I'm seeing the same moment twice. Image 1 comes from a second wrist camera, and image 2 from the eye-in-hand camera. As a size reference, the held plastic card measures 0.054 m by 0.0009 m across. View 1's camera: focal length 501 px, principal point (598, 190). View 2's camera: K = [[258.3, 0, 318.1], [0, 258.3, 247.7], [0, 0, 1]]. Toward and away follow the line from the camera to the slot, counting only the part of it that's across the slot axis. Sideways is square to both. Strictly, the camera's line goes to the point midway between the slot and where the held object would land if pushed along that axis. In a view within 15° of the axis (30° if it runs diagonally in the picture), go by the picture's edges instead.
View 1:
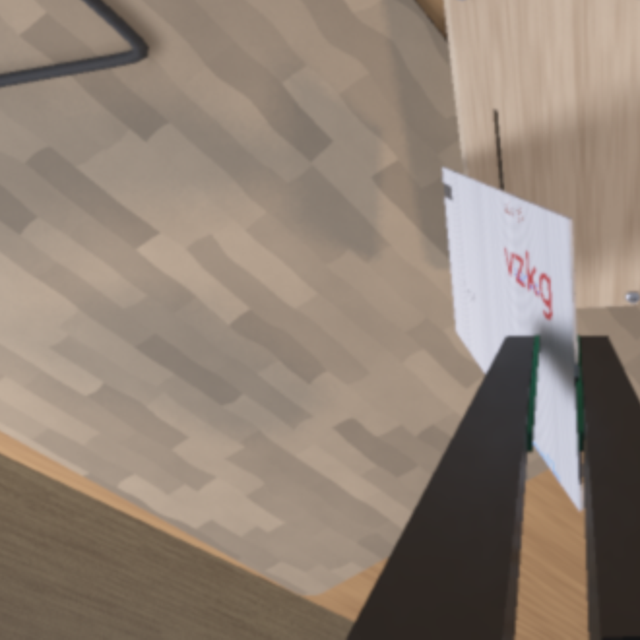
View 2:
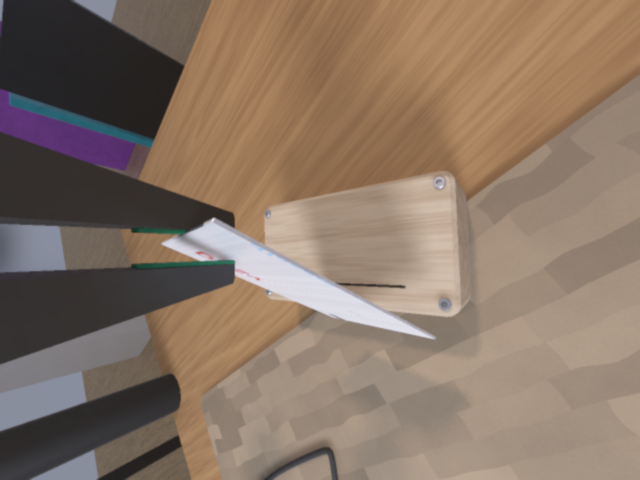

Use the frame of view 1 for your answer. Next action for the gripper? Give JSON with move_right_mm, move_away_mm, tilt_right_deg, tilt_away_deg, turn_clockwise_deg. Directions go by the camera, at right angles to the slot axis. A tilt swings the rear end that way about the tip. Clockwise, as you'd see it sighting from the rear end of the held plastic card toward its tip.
{"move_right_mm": 10.3, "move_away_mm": -20.7, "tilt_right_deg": -19, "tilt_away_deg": 22, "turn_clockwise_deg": -3}
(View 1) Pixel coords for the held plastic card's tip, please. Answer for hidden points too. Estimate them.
(450, 251)
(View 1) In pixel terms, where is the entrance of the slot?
(502, 192)
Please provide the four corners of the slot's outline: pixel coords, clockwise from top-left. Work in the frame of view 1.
(493, 112), (497, 112), (510, 262), (506, 262)
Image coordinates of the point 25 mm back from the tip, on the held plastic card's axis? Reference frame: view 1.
(473, 273)
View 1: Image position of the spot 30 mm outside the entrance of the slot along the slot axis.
(492, 238)
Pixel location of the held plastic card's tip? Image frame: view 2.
(375, 325)
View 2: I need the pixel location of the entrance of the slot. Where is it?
(351, 284)
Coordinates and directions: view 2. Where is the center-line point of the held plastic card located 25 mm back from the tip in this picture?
(337, 308)
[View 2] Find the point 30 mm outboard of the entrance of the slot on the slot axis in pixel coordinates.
(316, 291)
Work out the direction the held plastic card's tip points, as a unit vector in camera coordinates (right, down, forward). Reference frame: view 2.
[0.71, 0.44, 0.55]
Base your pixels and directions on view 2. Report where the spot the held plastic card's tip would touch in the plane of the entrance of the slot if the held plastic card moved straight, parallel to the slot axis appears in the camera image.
(383, 321)
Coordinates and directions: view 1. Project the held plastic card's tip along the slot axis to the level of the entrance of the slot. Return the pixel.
(455, 238)
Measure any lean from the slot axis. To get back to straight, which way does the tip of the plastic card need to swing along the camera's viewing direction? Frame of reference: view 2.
Away from the camera
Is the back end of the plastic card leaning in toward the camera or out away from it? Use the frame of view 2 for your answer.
away
